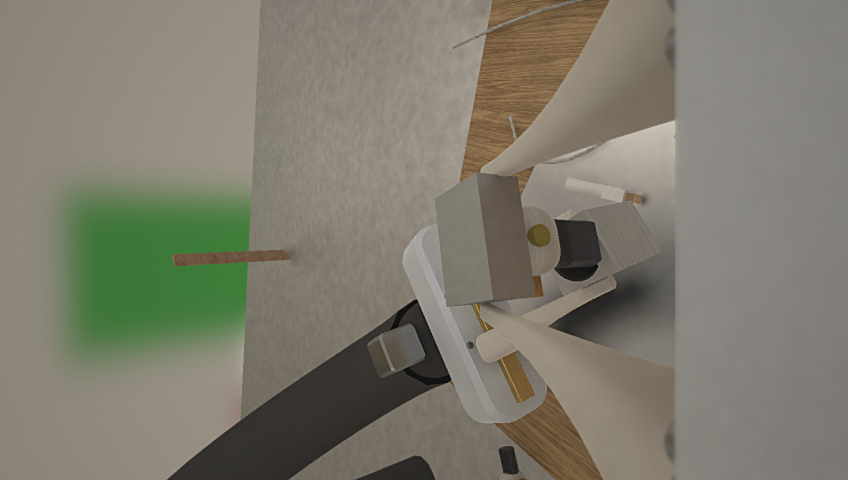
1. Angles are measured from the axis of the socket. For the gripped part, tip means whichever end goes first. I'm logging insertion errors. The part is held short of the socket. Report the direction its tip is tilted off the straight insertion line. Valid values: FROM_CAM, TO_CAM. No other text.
TO_CAM

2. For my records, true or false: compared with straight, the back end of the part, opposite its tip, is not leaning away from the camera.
False

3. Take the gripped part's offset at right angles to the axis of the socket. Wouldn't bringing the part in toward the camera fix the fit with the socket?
No

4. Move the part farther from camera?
Yes

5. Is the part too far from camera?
No

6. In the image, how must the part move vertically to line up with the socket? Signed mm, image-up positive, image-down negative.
-2.3 mm

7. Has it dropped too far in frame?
No

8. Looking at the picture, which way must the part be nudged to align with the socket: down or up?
Down

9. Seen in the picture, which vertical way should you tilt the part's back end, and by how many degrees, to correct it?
Down, 12.0°

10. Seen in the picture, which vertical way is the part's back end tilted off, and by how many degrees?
Up, 12.0°

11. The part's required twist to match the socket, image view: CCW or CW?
CCW
